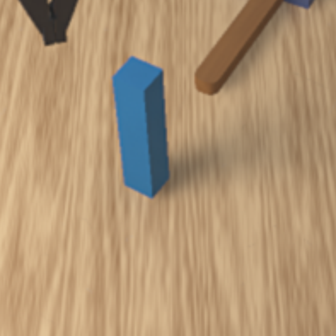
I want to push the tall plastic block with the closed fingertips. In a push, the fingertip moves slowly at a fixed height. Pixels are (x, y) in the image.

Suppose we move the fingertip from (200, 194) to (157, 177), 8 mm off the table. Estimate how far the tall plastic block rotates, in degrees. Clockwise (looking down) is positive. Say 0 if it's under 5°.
0

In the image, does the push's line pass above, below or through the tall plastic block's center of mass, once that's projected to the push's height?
Through it

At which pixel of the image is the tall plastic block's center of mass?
(142, 130)

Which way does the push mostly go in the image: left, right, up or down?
left
